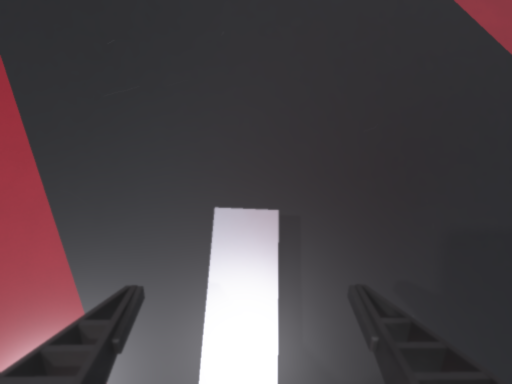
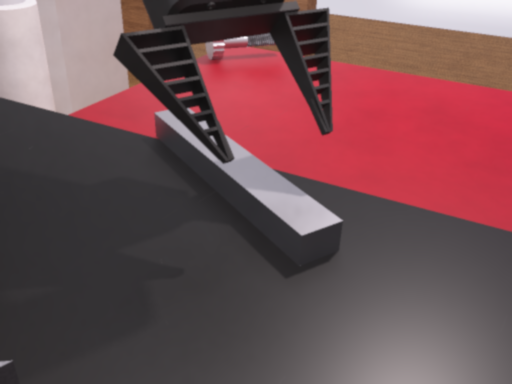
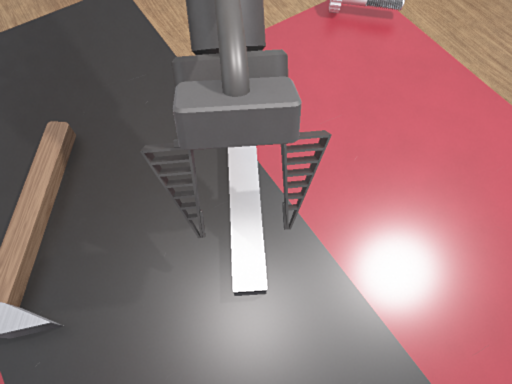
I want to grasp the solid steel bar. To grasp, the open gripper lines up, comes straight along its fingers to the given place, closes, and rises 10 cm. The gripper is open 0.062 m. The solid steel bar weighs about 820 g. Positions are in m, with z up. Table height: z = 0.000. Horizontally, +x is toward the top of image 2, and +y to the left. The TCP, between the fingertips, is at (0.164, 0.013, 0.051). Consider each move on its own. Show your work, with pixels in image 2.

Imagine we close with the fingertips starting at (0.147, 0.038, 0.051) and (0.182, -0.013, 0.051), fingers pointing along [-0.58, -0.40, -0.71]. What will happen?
Open fingertips: (233, 160) and (324, 134)
Their height above the table: 0.051 m
Way in: clear.
Between the pads: nothing. They close 0.042 m to the side of it.
Answer: The fingers miss it, and close on air.

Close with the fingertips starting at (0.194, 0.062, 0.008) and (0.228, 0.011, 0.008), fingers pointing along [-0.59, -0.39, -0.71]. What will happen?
Open fingertips: (198, 186) and (277, 163)
Their height above the table: 0.008 m
Way in: clear.
The fingers overlap it by 0.018 m from their tips.
Width at the pads: 0.027 m
Once gripped, the pads press on it head-on.
Weight: about 820 g
Center of mass: (231, 170)
The pads can hold that.
Answer: It's held firmly, and lifts cleanly.
